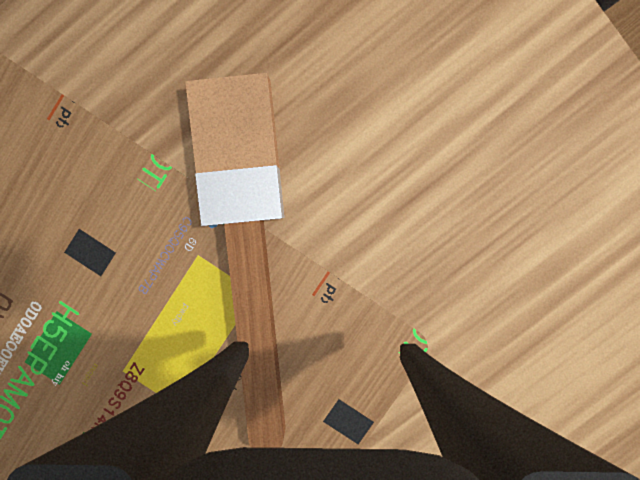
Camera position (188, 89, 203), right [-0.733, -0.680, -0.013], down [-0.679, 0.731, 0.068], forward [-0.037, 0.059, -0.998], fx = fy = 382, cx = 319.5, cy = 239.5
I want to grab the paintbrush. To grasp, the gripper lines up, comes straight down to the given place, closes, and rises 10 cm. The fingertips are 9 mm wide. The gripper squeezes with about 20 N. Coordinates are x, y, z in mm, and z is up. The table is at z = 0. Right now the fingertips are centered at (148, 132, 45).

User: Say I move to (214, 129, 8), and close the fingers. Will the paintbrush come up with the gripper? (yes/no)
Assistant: yes
